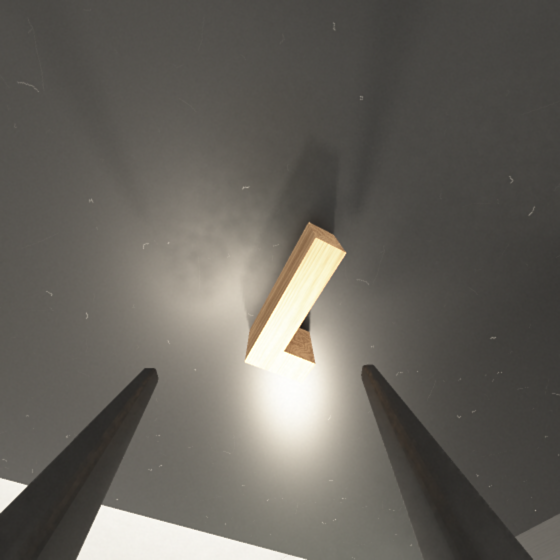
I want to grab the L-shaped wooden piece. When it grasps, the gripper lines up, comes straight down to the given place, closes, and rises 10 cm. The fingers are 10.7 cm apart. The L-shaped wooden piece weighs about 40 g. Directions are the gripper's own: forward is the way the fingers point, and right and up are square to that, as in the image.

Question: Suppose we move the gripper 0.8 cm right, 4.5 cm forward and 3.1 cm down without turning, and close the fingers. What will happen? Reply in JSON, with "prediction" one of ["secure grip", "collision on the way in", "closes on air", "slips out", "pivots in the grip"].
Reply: {"prediction": "slips out"}

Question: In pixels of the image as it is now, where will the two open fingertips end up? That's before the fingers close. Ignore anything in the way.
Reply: (202, 360) and (349, 357)

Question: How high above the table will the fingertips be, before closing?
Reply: 1.1 cm
